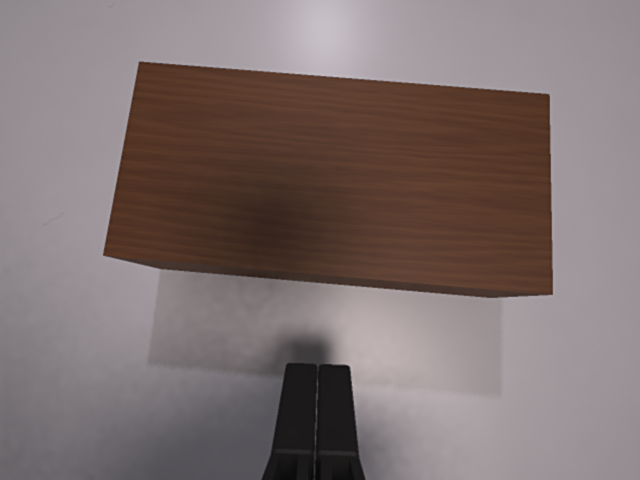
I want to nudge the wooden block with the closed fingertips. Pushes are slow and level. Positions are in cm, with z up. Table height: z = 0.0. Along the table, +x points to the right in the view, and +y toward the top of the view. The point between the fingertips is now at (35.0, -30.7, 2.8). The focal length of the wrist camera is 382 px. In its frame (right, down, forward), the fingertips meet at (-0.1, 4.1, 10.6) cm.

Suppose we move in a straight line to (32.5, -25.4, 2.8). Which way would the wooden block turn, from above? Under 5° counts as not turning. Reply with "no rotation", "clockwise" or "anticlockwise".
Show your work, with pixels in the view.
The push goes from (317, 387) to (236, 204).
In the view, it goes mostly up.
The center of mass is at (332, 191). Projected to the push's height, it's at (333, 182).
The push's line passes left of the center of mass.
Pushing up, left of the center of mass, turns it clockwise.
Answer: clockwise

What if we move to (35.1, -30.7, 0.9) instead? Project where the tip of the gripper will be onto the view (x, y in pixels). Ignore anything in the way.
(321, 375)

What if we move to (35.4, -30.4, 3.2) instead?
(331, 377)

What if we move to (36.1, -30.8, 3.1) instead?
(357, 395)

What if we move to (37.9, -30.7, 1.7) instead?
(412, 379)
